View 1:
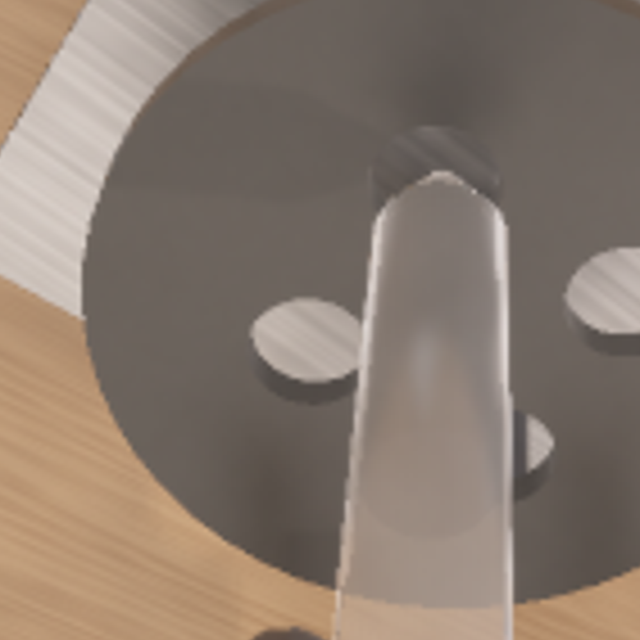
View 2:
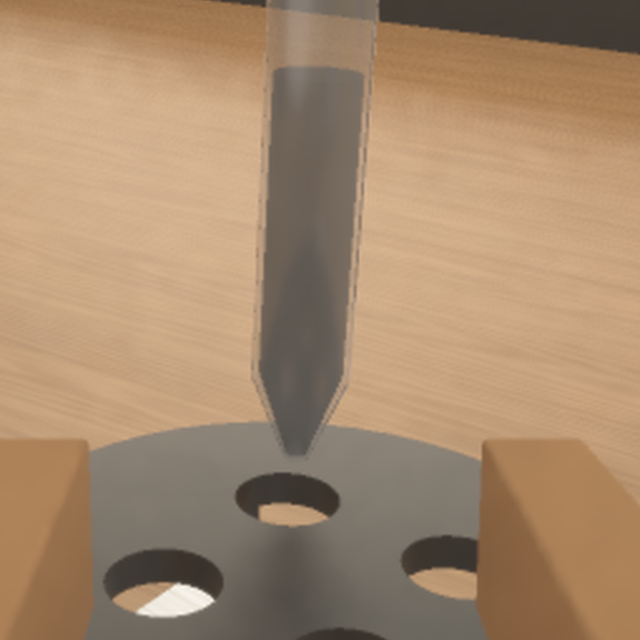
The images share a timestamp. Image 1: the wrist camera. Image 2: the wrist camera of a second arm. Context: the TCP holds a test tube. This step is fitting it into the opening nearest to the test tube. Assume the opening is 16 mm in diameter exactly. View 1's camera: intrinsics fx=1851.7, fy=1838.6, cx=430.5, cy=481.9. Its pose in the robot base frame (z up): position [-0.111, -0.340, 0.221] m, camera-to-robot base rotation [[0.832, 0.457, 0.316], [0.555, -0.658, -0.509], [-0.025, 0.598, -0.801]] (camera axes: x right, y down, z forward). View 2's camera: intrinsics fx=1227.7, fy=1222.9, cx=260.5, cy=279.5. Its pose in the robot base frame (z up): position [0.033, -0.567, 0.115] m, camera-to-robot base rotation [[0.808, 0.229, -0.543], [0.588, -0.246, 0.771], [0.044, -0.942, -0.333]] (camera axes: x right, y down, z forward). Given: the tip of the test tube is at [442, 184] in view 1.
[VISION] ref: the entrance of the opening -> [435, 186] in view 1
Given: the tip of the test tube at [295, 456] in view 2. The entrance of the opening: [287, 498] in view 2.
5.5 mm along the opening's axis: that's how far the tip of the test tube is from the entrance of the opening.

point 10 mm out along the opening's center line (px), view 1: [433, 226]
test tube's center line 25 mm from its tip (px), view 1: [437, 295]
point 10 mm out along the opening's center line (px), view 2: [291, 439]
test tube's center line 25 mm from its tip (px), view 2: [304, 303]
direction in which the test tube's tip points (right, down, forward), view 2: [-0.04, 0.94, 0.33]
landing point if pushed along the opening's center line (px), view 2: [293, 488]
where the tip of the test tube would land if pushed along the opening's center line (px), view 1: [443, 163]

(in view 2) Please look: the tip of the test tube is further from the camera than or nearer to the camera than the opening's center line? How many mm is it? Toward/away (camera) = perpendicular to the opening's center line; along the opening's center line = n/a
3.1 mm further

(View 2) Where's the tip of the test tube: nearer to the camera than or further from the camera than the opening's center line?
further

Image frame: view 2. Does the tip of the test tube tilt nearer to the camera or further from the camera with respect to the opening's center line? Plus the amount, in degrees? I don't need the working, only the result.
0°

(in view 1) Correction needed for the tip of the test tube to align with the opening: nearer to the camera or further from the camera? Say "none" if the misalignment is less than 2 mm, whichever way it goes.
further

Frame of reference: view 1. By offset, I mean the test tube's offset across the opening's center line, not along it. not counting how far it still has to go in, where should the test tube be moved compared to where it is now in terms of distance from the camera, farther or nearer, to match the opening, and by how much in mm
farther, 3.1 mm

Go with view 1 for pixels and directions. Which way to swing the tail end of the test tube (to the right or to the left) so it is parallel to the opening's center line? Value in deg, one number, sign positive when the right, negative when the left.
0
